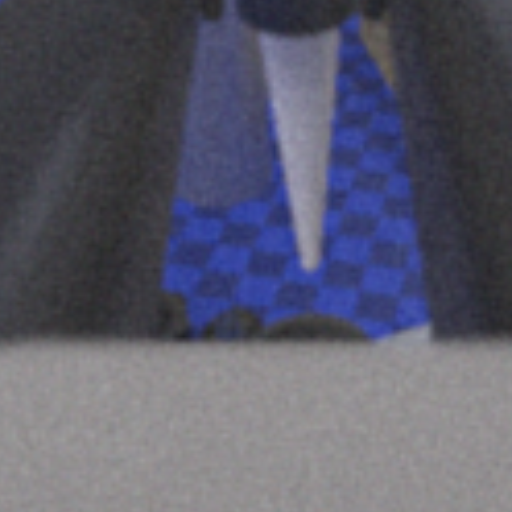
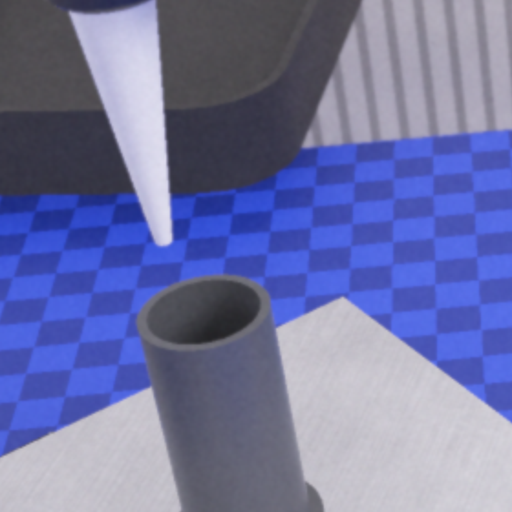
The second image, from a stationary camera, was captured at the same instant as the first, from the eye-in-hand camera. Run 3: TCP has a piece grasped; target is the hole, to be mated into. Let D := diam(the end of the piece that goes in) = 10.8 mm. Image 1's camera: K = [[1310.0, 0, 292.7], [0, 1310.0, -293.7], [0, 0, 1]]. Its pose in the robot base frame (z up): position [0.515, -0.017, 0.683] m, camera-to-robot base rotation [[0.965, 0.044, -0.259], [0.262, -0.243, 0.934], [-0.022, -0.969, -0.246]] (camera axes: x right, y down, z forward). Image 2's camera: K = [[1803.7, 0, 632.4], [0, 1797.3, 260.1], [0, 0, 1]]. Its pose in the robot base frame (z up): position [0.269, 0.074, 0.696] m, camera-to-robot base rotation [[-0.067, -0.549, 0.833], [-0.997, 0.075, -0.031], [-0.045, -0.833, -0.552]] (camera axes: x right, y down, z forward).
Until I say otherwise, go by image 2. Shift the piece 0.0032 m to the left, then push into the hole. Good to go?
Not yet. That move goes the wrong way. Move the piece 0.0032 m to the right. Then guide it straight in.
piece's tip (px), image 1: [310, 264]
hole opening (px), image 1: [312, 359]
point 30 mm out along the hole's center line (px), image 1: [307, 161]
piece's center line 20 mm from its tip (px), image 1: [304, 131]
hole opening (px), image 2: [203, 311]
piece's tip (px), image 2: [163, 241]
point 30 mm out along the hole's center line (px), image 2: [162, 121]
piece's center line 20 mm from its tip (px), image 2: [135, 111]
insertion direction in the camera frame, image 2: [0.05, 0.83, 0.55]
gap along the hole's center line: 0.0123 m
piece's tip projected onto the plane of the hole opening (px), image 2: [180, 316]
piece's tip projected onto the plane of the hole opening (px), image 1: [312, 342]
